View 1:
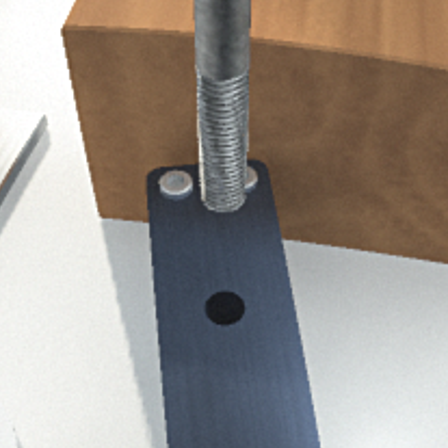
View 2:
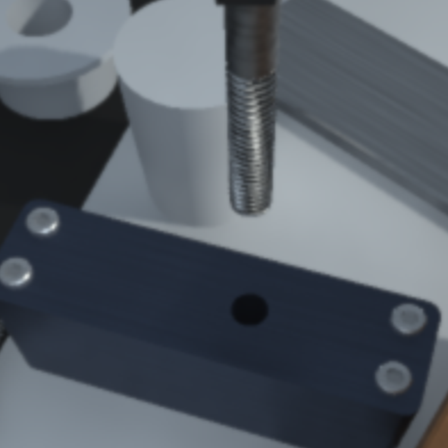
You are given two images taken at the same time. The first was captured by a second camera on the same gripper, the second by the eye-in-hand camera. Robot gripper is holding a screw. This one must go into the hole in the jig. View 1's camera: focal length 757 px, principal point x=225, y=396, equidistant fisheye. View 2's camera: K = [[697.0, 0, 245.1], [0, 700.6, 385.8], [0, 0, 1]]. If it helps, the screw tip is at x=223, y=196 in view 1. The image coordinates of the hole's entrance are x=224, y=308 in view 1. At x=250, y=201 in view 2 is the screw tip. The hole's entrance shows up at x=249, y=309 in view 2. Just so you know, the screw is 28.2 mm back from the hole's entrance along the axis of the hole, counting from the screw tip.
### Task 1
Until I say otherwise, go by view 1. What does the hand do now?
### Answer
It's lined up and straight, so guide it straight in.
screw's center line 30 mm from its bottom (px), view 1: x=222, y=12
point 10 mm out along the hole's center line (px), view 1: x=224, y=273
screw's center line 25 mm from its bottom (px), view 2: x=252, y=45
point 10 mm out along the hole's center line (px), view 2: x=250, y=277
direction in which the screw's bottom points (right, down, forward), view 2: [0.00, 0.43, 0.90]
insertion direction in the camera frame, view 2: [0.00, 0.43, 0.90]
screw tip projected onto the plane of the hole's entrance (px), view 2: x=249, y=308
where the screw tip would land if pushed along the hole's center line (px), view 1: x=223, y=308
